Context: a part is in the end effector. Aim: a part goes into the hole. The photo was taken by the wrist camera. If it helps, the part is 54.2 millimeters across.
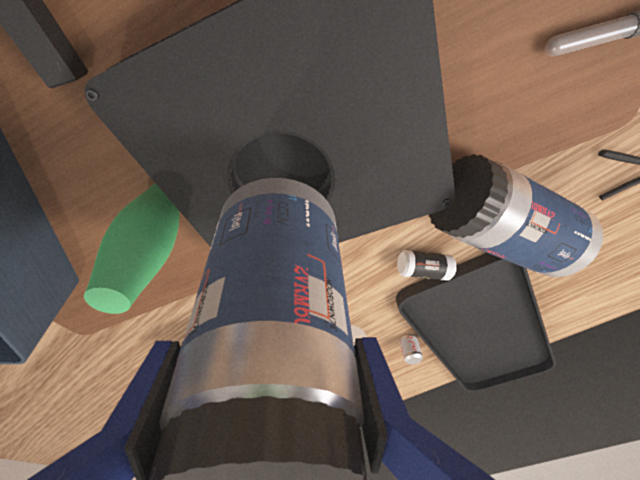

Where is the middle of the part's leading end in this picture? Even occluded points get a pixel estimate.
(279, 225)
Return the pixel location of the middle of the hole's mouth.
(281, 182)
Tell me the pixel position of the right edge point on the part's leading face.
(330, 228)
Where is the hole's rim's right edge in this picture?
(331, 187)
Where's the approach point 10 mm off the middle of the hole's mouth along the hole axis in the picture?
(281, 192)
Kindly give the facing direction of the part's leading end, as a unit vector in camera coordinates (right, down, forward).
[-0.05, -0.66, 0.75]
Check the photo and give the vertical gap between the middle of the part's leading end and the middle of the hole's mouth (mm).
37.6 mm
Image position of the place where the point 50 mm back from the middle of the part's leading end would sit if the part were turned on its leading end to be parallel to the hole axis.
(273, 311)
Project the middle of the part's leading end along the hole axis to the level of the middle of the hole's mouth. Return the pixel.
(281, 183)
